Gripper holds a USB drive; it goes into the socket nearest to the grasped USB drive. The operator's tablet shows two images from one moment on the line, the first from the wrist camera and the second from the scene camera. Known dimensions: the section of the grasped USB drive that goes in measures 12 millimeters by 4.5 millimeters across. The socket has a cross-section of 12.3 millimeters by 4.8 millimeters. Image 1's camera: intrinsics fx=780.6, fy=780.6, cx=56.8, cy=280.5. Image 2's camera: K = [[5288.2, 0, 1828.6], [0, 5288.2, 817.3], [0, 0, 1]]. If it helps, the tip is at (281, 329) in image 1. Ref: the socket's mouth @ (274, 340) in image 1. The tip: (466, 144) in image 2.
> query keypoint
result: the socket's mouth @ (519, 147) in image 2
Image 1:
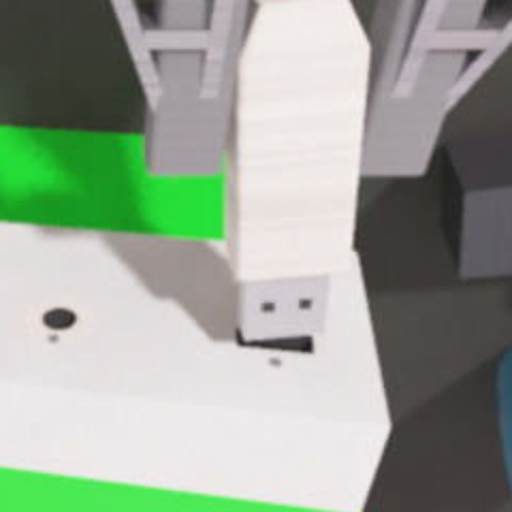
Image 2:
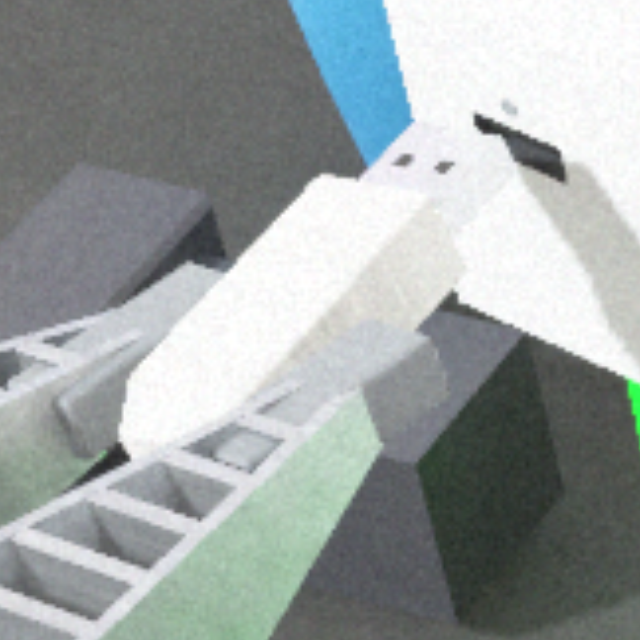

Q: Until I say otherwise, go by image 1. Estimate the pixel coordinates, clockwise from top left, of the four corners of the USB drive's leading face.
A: (238, 324), (317, 317), (326, 334), (244, 341)

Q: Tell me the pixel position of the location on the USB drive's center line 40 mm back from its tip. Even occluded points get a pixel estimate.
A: (293, 64)

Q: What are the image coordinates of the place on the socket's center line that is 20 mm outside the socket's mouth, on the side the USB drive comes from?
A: (294, 238)

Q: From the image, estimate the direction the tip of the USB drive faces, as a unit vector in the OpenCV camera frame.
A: [0.11, 0.85, 0.51]

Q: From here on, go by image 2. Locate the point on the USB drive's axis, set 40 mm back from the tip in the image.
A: (223, 408)

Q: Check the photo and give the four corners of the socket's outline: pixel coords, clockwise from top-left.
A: (470, 109), (560, 148), (568, 185), (479, 146)

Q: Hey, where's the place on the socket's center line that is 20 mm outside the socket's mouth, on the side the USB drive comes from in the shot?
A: (382, 252)

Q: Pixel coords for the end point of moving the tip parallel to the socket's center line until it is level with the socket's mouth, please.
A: (511, 110)

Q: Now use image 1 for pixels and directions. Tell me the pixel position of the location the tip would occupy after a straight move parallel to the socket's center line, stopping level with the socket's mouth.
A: (275, 361)

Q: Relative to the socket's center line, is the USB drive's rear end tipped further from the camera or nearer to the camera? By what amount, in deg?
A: Further, 5.0°

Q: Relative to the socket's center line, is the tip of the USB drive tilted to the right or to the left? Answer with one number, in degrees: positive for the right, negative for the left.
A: 6.9

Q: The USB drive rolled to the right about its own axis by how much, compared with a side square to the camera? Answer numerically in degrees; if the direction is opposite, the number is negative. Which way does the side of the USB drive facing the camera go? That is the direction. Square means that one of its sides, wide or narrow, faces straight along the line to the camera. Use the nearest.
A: 14.6

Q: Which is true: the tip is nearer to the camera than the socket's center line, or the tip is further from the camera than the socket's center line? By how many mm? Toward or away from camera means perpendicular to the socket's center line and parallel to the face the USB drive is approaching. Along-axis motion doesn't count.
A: Nearer, 4.7 mm

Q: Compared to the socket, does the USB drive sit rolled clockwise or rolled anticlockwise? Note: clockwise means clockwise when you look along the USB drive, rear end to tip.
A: Anticlockwise

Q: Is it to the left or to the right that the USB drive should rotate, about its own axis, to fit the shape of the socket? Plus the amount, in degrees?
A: Left, 10.5°
